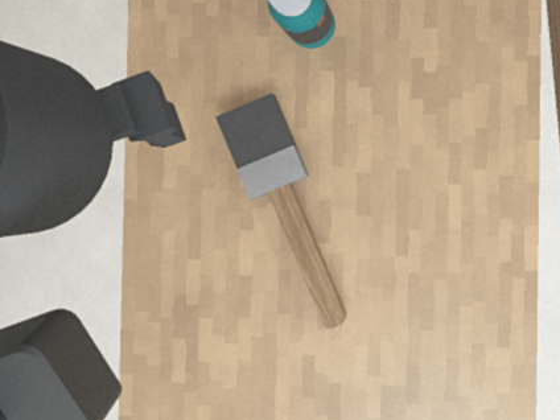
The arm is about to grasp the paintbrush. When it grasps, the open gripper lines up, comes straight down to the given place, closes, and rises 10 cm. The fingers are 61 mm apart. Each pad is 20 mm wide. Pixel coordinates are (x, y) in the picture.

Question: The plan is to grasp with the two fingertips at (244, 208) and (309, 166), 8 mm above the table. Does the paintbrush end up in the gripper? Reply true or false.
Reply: true
